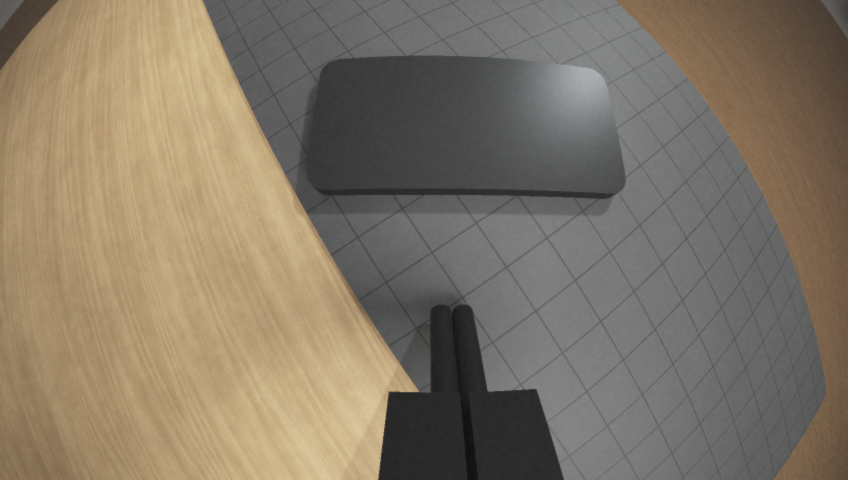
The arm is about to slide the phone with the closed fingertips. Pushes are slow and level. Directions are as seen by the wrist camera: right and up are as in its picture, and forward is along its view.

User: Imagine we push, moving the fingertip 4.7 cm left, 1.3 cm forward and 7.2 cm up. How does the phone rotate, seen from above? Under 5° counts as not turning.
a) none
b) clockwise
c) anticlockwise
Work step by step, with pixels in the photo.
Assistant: The push goes from [451, 316] to [342, 146].
In the photo, it goes mostly up.
The center of mass is at [471, 120].
The push's line passes left of the center of mass.
Pushing up, left of the center of mass, turns it clockwise.
Answer: b
